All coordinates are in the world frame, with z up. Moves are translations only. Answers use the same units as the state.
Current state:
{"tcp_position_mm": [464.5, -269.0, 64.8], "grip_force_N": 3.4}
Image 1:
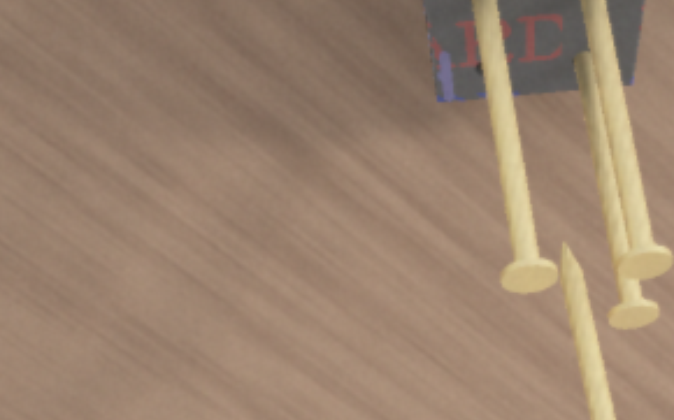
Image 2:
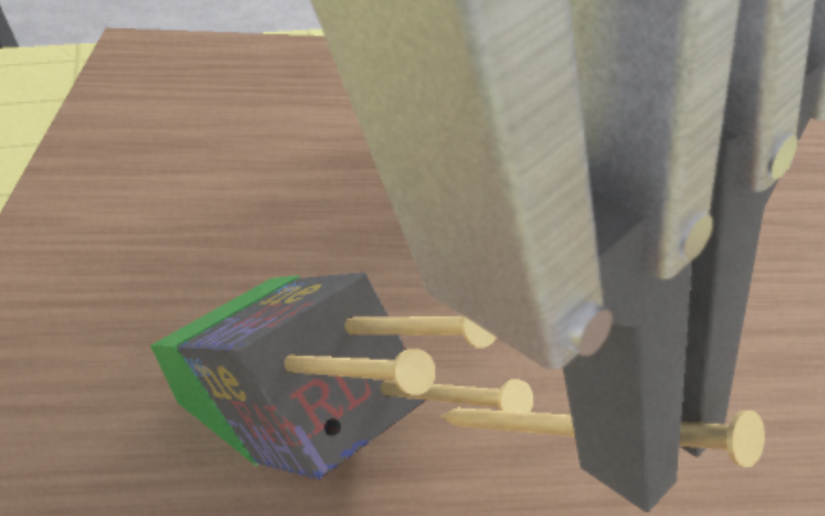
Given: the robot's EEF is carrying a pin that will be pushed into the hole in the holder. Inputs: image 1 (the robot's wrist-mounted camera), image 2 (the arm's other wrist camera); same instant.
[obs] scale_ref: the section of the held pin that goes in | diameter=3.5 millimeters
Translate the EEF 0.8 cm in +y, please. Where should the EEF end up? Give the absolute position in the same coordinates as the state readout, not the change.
[464.5, -261.0, 64.8]
